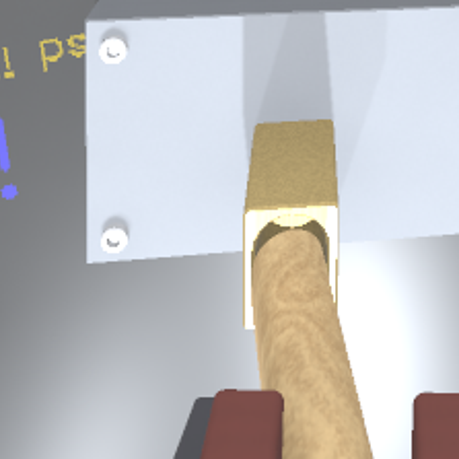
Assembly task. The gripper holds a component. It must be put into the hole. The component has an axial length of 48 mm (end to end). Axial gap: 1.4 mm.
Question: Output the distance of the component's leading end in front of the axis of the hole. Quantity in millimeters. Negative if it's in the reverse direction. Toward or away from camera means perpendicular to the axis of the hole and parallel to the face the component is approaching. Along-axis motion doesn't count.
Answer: -0.6

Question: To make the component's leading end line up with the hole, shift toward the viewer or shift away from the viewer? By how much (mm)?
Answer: 0.6 mm toward

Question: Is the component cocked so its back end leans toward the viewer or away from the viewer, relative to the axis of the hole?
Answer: away

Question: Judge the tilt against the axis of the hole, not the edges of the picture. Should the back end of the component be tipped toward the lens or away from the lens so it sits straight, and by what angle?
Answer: Toward the lens, 2°

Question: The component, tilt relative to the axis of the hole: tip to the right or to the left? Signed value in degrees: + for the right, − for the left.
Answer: -11

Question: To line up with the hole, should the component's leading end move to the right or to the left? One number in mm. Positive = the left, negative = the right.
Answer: -0.5

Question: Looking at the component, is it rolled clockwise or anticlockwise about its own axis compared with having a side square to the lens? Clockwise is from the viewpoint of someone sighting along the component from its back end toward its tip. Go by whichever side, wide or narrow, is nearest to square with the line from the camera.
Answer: clockwise
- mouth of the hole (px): [290, 267]
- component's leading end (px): [287, 278]
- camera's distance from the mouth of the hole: 13.9 cm
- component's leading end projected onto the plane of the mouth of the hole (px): [287, 270]
